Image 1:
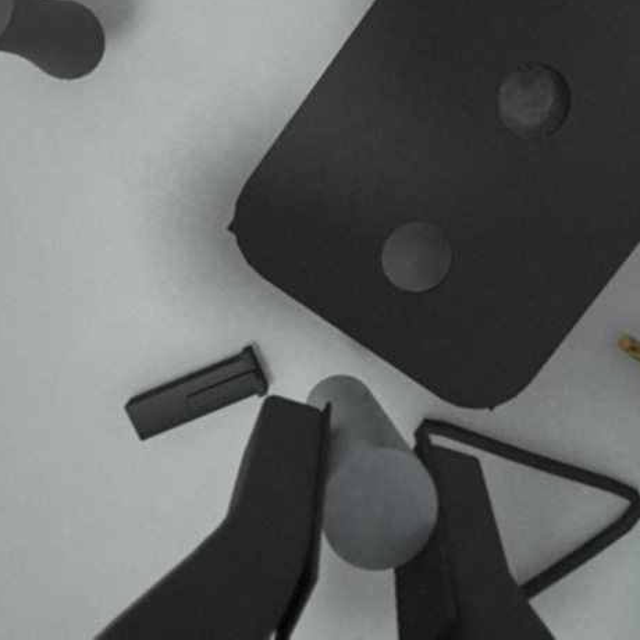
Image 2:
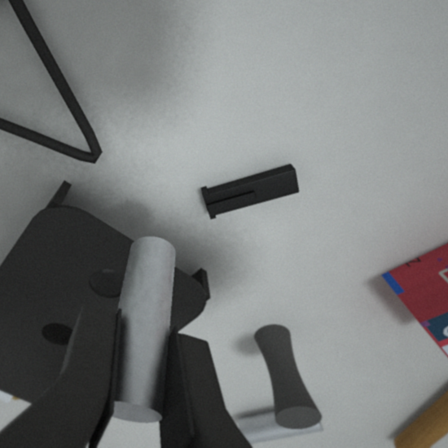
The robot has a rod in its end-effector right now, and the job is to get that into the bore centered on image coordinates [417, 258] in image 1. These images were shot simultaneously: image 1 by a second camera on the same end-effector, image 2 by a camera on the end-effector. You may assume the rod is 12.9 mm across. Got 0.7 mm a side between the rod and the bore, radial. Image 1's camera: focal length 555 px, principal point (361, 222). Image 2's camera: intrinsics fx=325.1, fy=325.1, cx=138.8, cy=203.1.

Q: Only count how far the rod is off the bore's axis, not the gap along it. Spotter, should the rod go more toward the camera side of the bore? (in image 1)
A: Yes
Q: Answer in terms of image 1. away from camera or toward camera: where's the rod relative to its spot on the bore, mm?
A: away from camera, 19.6 mm
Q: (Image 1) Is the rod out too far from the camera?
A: Yes
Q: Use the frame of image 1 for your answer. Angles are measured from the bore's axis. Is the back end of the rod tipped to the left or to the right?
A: right
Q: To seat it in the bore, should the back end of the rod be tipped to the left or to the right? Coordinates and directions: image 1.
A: left
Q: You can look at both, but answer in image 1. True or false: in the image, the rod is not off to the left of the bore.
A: False
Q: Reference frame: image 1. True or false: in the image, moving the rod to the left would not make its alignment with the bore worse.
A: False
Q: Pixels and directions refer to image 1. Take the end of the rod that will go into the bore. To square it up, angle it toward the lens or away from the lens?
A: Toward the lens
